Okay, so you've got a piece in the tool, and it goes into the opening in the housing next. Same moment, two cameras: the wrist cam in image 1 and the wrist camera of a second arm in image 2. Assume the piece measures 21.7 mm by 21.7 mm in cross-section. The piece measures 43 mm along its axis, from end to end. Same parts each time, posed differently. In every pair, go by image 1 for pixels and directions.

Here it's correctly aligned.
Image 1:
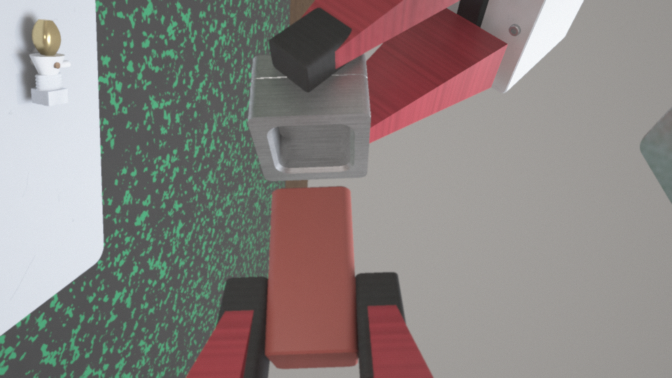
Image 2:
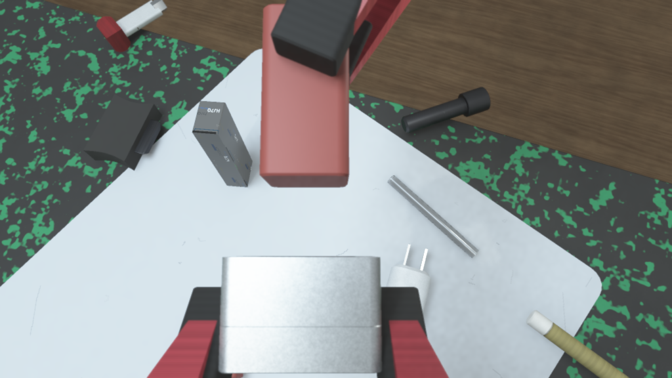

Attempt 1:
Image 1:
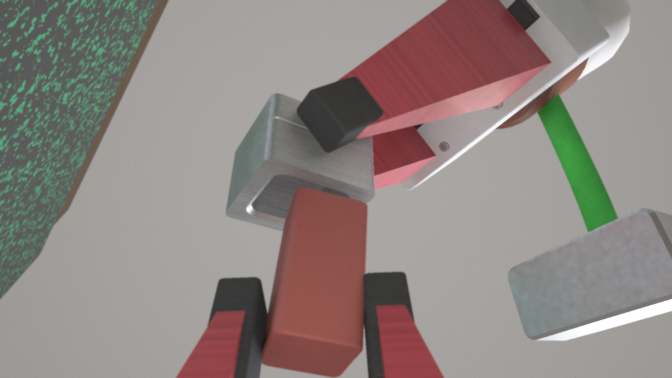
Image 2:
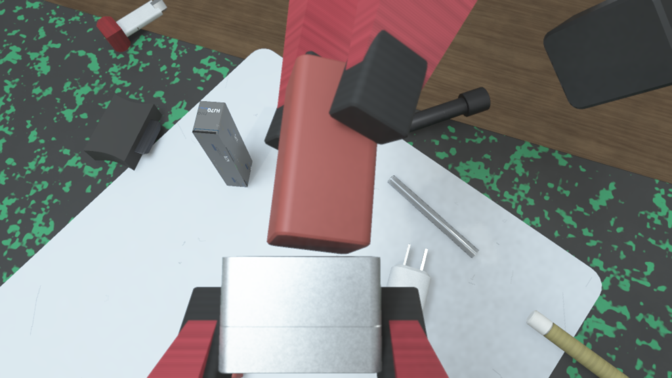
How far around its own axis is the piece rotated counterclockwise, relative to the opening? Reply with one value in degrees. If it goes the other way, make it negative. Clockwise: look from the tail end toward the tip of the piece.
14
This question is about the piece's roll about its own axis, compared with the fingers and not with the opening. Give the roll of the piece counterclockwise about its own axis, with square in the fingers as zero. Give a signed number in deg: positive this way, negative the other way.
-18
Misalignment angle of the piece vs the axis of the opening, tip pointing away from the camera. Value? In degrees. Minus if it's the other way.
8
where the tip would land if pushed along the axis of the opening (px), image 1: (324, 207)
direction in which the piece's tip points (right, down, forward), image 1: [0.07, -0.74, 0.66]

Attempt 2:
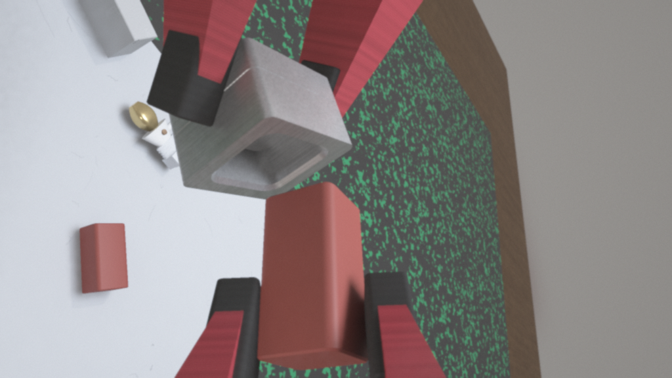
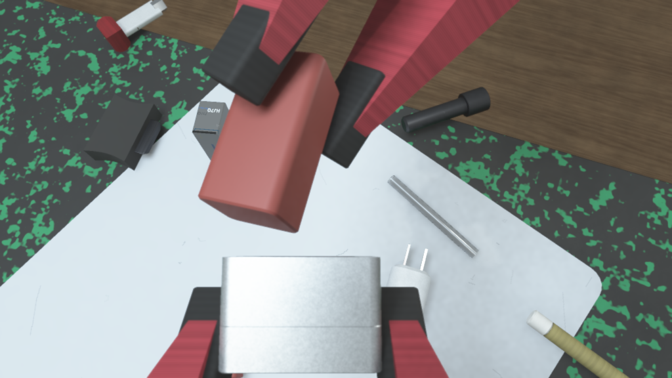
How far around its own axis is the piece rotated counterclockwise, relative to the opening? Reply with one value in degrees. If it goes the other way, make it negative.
-14
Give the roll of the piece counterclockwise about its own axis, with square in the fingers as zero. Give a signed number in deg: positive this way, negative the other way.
24
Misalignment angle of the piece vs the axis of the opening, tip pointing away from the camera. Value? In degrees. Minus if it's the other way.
8
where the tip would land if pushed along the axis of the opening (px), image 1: (304, 174)
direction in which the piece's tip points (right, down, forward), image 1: [-0.03, -0.87, 0.49]
